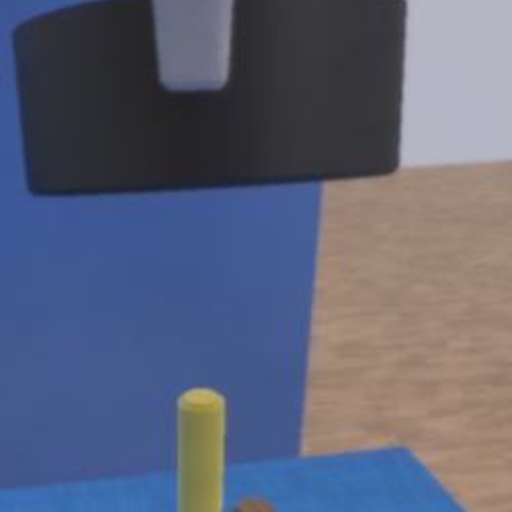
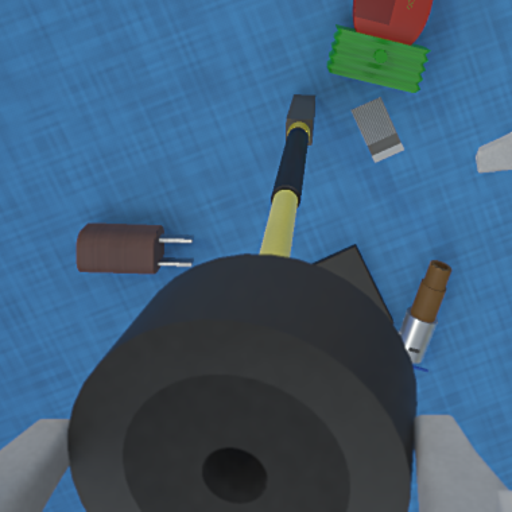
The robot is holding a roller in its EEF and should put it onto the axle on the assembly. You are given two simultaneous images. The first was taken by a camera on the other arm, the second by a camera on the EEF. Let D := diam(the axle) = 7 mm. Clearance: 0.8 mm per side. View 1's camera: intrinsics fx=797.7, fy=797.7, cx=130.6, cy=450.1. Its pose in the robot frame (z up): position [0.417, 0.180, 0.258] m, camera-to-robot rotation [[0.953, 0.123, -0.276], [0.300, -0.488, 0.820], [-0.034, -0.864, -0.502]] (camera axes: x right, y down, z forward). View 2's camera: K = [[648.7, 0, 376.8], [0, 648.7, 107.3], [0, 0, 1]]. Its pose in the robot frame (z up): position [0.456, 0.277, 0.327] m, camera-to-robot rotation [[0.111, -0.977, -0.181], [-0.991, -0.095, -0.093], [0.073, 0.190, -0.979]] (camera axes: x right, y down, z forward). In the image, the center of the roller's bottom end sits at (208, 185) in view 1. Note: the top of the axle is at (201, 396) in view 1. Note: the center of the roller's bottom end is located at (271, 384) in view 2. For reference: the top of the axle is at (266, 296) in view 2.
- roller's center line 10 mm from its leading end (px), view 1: (206, 97)
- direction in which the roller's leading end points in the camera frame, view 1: [0.06, 0.94, 0.33]
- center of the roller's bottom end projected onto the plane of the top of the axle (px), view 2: (284, 290)
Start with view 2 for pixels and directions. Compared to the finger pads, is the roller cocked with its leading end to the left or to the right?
right
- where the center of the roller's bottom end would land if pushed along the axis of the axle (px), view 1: (205, 407)
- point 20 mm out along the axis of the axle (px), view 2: (255, 351)
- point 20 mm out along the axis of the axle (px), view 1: (202, 263)
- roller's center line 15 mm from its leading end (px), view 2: (241, 459)
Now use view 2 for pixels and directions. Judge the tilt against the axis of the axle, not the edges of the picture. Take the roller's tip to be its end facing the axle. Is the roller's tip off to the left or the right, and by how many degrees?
The right, 10°
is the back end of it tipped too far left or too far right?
left
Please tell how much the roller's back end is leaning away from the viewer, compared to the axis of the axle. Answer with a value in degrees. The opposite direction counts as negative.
+5
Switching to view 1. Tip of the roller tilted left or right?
Right
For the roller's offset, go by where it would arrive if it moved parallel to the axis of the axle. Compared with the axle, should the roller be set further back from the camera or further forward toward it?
Further back
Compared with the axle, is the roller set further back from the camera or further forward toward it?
Further forward
